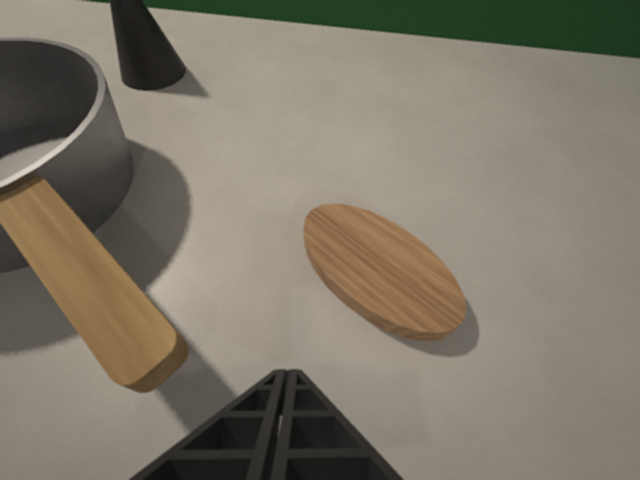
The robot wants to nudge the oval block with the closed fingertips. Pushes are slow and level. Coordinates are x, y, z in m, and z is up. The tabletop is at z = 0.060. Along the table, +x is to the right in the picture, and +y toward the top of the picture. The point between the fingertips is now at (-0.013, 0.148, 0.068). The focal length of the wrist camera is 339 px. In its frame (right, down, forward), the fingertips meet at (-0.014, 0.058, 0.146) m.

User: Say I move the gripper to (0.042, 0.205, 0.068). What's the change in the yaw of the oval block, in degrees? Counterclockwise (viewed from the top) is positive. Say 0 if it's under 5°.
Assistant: 34
